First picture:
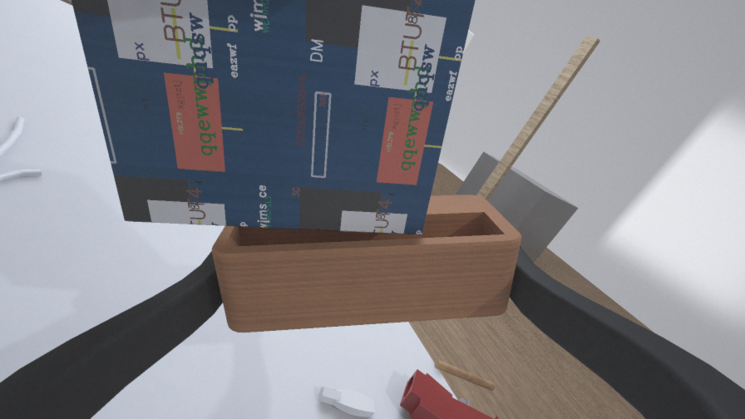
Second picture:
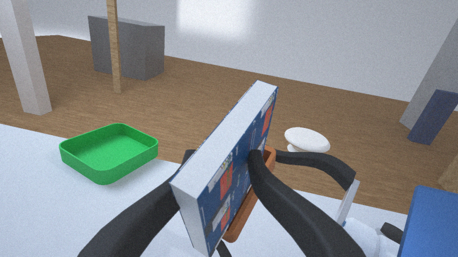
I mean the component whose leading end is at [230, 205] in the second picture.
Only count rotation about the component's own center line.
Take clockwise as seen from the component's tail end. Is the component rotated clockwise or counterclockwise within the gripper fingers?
clockwise

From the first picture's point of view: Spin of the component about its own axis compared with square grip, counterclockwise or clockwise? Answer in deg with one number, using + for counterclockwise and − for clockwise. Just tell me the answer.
-31
